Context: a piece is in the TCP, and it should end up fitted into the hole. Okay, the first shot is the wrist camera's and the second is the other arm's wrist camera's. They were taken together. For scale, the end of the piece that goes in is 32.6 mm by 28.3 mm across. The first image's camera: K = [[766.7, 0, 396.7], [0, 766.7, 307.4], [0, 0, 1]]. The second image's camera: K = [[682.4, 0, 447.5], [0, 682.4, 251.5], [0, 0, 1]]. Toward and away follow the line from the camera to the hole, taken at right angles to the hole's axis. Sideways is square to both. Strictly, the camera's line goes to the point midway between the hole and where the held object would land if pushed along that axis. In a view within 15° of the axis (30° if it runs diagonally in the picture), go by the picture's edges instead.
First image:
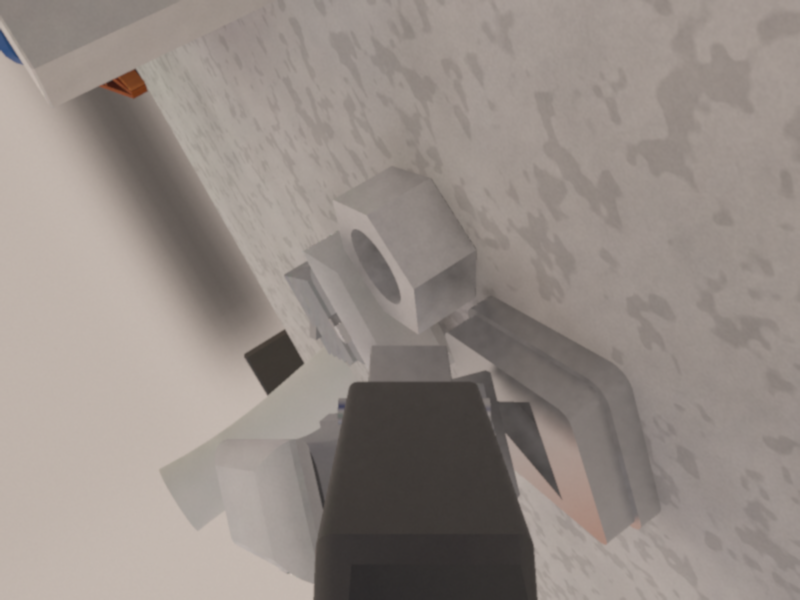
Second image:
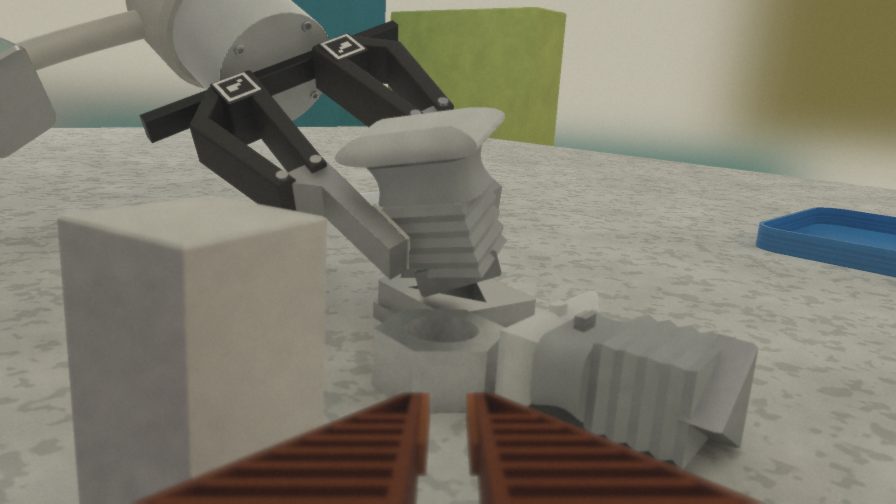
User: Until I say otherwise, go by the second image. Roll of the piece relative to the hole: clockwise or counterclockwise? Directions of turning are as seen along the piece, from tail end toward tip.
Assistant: counterclockwise
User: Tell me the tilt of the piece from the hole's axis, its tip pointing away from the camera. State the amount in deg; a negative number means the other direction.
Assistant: 14
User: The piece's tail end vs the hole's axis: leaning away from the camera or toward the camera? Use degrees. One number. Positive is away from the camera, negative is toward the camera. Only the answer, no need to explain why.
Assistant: -14
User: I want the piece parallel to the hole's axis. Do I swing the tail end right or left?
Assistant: right
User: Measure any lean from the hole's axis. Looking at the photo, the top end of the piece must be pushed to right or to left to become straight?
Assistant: right
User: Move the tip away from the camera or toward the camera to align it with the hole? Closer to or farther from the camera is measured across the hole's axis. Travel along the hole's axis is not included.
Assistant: away
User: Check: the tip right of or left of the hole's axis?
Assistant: right
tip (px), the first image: [486, 433]
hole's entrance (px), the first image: [521, 434]
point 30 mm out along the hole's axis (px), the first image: [428, 502]
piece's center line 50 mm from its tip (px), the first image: [306, 488]
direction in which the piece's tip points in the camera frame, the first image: [0.88, -0.18, 0.44]
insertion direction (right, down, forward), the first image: [0.81, -0.52, 0.26]
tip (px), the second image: [459, 276]
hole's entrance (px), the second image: [455, 288]
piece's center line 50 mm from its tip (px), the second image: [426, 161]
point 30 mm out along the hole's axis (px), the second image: [460, 217]
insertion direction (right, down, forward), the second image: [-0.06, 0.97, 0.24]
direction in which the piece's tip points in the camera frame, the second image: [0.25, 0.86, 0.44]
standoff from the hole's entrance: 7 mm
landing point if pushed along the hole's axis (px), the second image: [458, 292]
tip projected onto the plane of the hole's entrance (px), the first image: [507, 418]
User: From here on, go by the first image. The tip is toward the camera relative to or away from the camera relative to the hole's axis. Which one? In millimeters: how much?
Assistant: away, 2 mm
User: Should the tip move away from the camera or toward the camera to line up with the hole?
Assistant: toward
